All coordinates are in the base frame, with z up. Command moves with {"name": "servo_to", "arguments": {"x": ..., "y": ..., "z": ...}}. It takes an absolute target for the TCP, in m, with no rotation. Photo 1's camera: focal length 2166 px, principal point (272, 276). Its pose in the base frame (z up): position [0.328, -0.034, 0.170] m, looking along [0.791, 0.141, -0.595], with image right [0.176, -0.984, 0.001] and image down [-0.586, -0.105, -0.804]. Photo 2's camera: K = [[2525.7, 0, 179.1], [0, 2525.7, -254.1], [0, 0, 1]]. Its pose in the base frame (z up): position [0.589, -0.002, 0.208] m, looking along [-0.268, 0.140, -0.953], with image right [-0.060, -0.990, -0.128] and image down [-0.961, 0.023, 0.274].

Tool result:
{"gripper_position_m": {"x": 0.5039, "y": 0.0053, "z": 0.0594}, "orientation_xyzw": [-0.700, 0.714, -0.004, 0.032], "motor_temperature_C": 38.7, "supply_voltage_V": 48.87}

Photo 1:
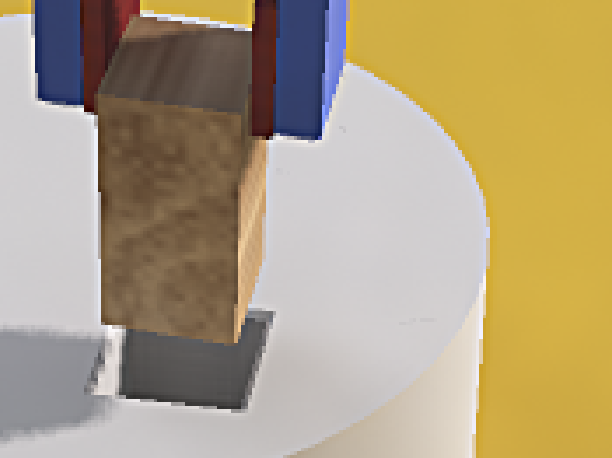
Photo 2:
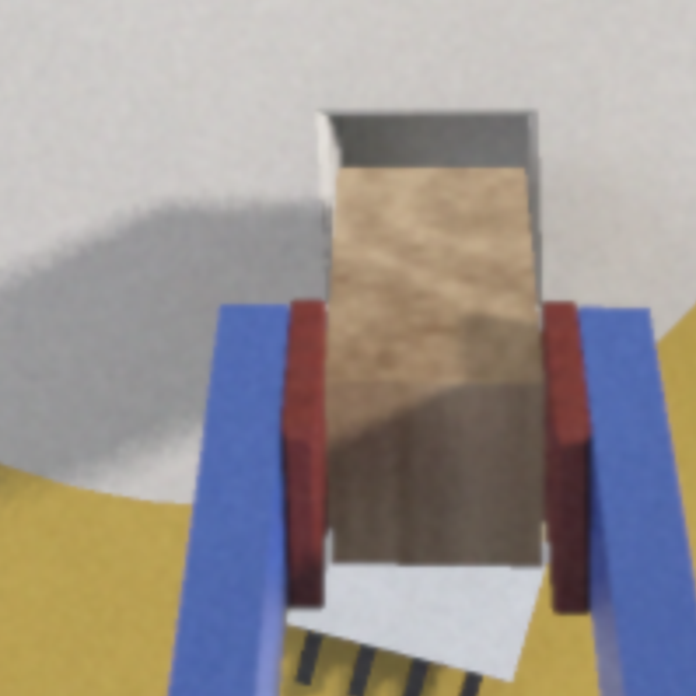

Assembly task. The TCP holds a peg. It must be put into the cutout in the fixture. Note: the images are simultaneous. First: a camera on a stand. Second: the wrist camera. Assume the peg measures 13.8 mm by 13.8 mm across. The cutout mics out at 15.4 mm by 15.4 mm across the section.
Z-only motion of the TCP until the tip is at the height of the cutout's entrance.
{"name": "servo_to", "arguments": {"x": 0.5039, "y": 0.0053, "z": 0.0519}}
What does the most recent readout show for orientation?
[-0.700, 0.714, -0.004, 0.032]
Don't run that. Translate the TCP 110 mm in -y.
{"name": "servo_to", "arguments": {"x": 0.5039, "y": -0.1047, "z": 0.0594}}
